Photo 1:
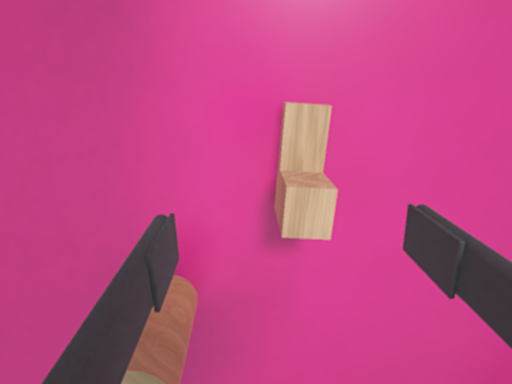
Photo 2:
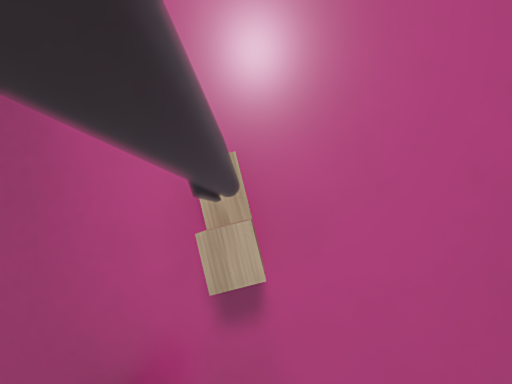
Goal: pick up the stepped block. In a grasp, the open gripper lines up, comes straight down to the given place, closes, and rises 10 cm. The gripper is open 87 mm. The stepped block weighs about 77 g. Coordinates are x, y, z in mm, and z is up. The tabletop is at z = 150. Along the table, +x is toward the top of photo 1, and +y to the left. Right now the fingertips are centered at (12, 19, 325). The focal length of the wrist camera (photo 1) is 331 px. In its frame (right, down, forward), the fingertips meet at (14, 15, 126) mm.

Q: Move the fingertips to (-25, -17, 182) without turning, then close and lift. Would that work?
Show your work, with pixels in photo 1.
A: Open fingertips: (257, 201) and (362, 197)
Their height above the table: 32 mm
Way in: clear.
The fingers overlap it by 32 mm from their tips.
Width at the pads: 37 mm
Once gripped, the pads press on it head-on.
Weight: about 77 g
Center of mass: (302, 183), 12 mm horizontally from the middle of where it's gripped
The pads can hold that.
Answer: Yes
